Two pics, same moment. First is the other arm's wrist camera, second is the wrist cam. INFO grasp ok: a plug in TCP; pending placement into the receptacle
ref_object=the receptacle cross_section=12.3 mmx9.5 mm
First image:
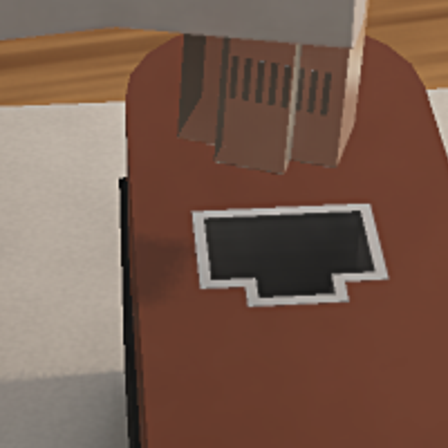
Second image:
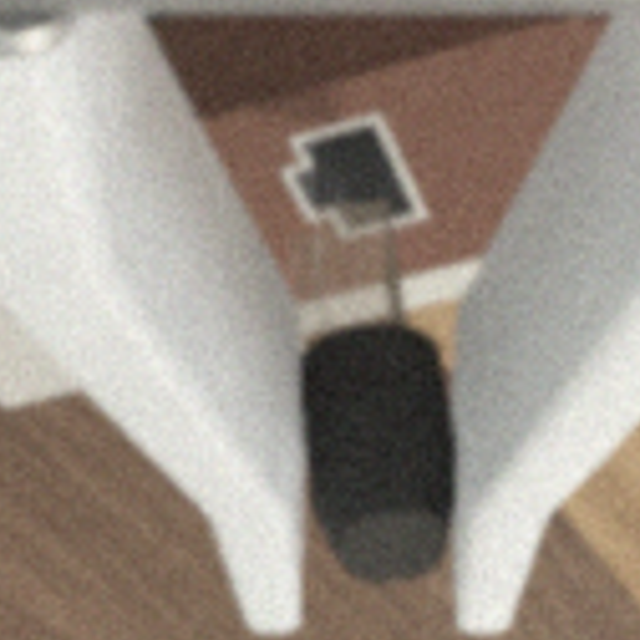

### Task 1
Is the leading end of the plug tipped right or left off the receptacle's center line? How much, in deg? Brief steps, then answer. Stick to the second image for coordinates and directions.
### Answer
Leading end at x=350, y=247
30 mm back along its center line: x=390, y=521
If it were straight, that would be at x=346, y=517
The difference has a component of 44.0 px right
At about 12.42 px/mm, that's 44.0 / 12.42 = 3.5 mm
Its rear end leans asin(3.5 / 30) = 7° that way, so its leading end points left
=> Left, 7°
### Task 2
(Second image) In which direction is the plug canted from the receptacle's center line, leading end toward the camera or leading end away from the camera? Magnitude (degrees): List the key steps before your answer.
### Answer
If it were straight, the plug would be seen about 46° from end-on
It's seen about 47° from end-on
Its rear end leans 47 - 46 = 1° away from the camera, so its leading end points toward the camera
=> Toward, 1°
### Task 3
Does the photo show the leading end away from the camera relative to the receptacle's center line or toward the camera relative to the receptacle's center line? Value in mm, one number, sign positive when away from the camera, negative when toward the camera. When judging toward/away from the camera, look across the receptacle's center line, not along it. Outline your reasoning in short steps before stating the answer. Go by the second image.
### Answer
The second image: leading end at x=350, y=247, receptacle at x=360, y=178
The first image: leading end at x=266, y=133, receptacle at x=288, y=245
Let g be the gap along the axis, d the offset away from the second image's camera, and s the offset to the right in the second image
s ≈ -0.9 mm
In the second image it looks 6.1 mm out along the axis: 0.69 g + 0.73 d = 6.1
In the first image it looks -1.9 mm across the axis (right is positive): 0.98 d + 0.22 s = -1.9
Solving: g = 10.7 mm, d = -1.7 mm
=> -1.7
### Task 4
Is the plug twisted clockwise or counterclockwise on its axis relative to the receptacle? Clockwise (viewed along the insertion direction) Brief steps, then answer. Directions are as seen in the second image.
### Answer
Across its leading end, its midline runs from x=301, y=251 to x=398, y=243
Matched to the receptacle, that would run from x=305, y=263 to x=395, y=232
So it's rolled about 20° clockwise
=> Clockwise
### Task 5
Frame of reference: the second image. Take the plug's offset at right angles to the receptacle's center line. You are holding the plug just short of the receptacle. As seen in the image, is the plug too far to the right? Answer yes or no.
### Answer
No
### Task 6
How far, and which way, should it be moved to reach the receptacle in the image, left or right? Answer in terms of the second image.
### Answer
0.9 mm right
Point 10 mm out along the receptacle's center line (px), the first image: x=292, y=139
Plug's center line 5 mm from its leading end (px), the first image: x=272, y=72
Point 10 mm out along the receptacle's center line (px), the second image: x=359, y=255
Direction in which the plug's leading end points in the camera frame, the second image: [-0.12, -0.82, 0.56]
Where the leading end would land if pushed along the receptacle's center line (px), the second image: x=351, y=165
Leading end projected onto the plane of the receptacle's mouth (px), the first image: x=263, y=247
